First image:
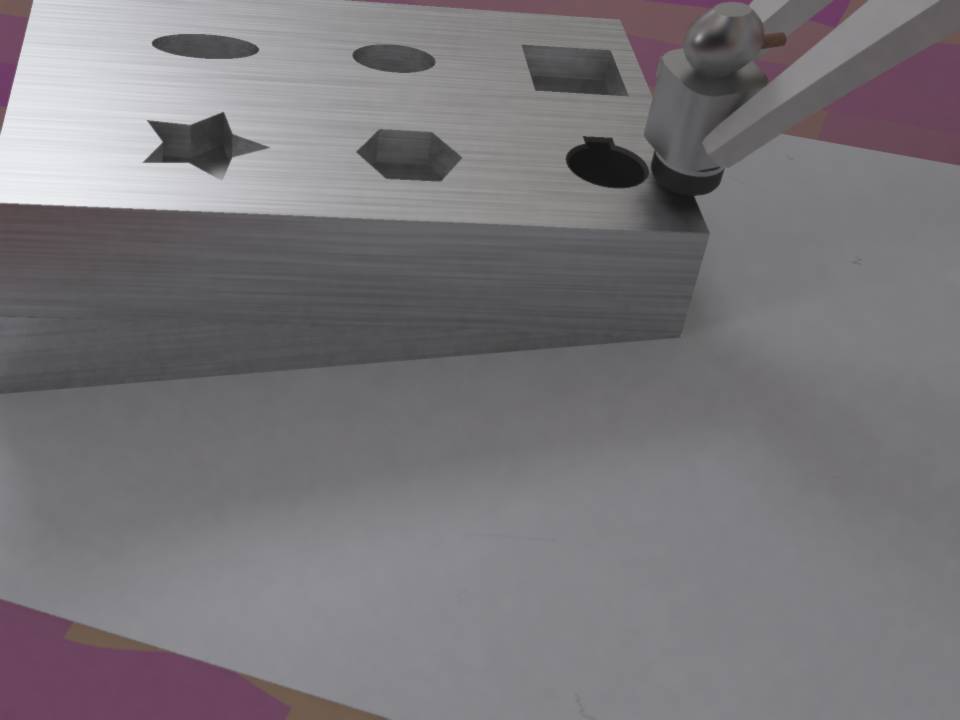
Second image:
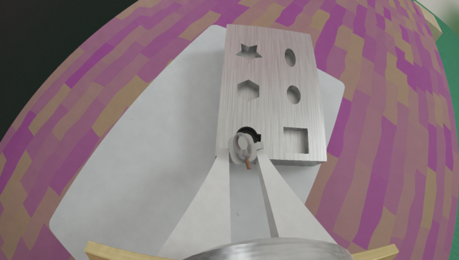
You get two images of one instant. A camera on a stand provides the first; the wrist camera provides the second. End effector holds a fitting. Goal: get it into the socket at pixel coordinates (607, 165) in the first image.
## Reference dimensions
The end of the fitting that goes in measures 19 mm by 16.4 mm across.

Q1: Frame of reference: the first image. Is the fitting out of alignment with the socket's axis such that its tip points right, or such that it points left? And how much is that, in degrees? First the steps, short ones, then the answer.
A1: Tip at [685, 174]
30 mm back along its center line: [717, 61]
If it were straight, that would be at [716, 56]
The difference has a component of 2.3 px right
At about 4.68 px/mm, that's 2.3 / 4.68 = 0.5 mm
Its back end leans asin(0.5 / 30) = 1° that way, so its tip points left
Final answer: Left, 1°
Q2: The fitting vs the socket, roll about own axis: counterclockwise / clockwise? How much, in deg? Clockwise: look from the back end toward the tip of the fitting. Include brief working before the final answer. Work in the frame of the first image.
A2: Across its tip, its midline runs from [656, 180] to [712, 169]
Matched to the socket, that would run from [652, 173] to [717, 176]
So it's rolled about 20° counterclockwise
Final answer: Counterclockwise, 20°
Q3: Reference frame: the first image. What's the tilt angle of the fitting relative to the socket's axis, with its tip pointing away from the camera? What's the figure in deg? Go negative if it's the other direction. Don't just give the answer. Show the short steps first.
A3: If it were straight, the fitting would be seen about 60° from end-on
It's seen about 56° from end-on
Its back end leans 60 - 56 = 4° closer to the camera, so its tip points farther from the camera
Final answer: +4
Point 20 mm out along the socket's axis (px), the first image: [624, 87]
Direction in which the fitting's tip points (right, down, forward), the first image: [-0.14, 0.72, 0.68]
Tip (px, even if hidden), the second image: [241, 156]
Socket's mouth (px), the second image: [246, 137]
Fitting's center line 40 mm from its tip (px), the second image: [242, 144]
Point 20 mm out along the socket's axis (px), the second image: [249, 129]
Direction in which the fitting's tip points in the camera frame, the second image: [0.03, 0.32, 0.95]
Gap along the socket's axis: 1.0 mm
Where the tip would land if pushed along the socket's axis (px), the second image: [241, 156]
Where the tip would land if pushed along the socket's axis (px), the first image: [684, 178]
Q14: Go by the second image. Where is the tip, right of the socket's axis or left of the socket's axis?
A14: Left
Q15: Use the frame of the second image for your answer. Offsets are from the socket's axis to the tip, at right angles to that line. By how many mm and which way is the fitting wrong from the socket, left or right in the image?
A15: 5.1 mm left
